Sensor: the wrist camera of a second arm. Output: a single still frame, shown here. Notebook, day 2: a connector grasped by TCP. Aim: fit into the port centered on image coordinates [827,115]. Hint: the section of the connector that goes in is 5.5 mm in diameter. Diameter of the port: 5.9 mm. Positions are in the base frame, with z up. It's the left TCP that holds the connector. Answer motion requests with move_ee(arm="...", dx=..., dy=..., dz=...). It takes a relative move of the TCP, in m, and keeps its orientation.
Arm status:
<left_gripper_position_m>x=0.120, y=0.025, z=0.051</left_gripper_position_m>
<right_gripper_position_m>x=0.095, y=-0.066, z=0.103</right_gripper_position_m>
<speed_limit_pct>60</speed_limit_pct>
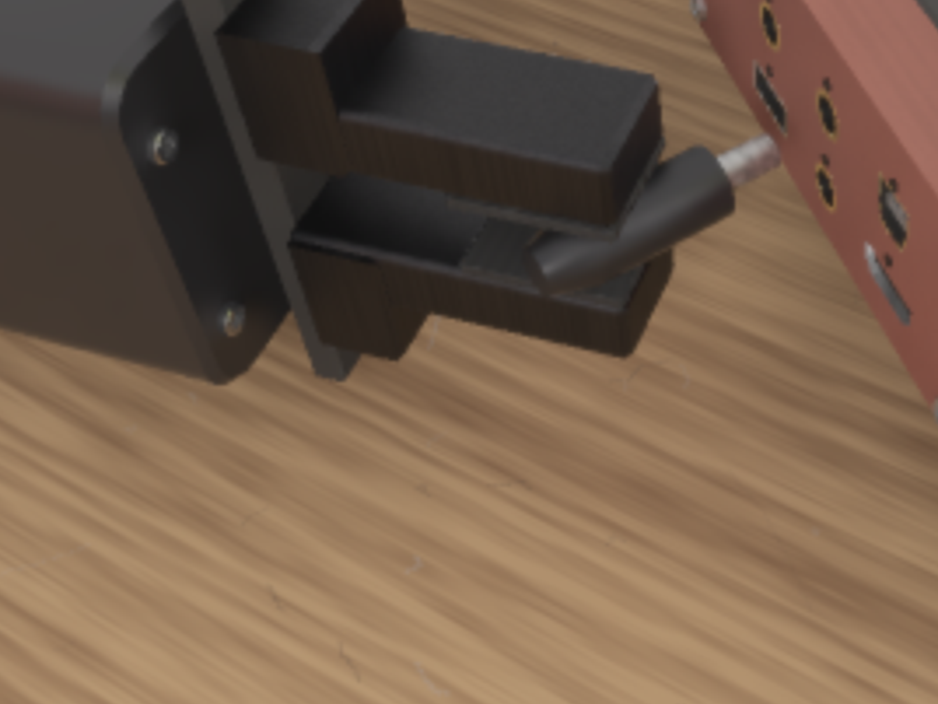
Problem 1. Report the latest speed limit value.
60%
